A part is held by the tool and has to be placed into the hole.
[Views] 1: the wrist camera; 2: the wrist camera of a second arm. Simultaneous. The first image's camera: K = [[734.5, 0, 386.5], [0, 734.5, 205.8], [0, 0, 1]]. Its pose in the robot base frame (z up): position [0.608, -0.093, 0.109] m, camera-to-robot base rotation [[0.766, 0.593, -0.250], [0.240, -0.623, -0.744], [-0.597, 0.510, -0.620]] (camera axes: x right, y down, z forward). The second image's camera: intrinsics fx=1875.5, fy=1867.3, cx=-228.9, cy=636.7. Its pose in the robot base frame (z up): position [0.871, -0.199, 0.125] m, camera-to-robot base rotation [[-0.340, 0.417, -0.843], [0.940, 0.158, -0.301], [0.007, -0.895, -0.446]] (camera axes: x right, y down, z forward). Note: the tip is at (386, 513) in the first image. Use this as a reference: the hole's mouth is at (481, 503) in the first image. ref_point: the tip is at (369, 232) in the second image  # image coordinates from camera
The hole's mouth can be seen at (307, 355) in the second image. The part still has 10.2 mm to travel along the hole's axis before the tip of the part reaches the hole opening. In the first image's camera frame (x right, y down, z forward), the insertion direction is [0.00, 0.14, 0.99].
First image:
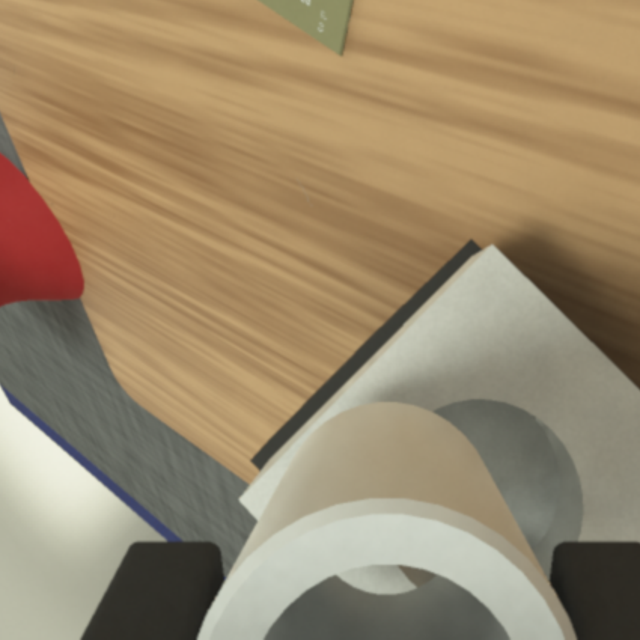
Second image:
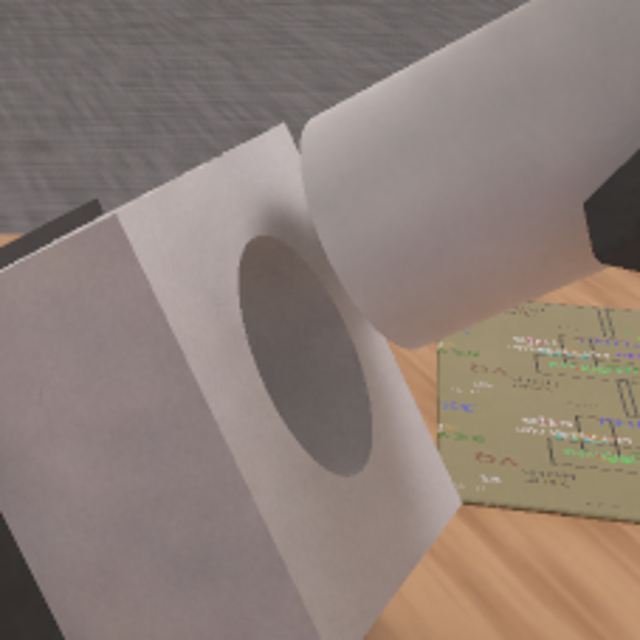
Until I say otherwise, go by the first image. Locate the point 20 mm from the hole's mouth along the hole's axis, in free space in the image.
(499, 540)
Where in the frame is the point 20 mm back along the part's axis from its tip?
(386, 561)
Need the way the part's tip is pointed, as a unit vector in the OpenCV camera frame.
[0.00, 0.11, 0.99]
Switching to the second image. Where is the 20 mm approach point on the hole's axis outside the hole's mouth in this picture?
(449, 295)
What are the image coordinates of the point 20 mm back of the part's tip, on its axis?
(511, 164)
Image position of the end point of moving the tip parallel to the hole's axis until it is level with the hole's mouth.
(301, 263)
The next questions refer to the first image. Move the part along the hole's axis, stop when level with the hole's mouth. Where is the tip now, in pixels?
(386, 497)
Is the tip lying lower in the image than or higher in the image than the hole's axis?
higher
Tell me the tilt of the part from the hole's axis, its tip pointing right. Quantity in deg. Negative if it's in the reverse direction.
0.0
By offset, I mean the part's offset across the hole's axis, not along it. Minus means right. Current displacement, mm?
16.1 mm
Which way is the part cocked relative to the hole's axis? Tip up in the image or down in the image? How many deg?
1.7 deg up
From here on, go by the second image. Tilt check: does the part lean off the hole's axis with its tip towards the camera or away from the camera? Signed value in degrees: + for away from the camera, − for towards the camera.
+1.3
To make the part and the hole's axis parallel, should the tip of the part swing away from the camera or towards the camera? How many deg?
1.3 deg towards
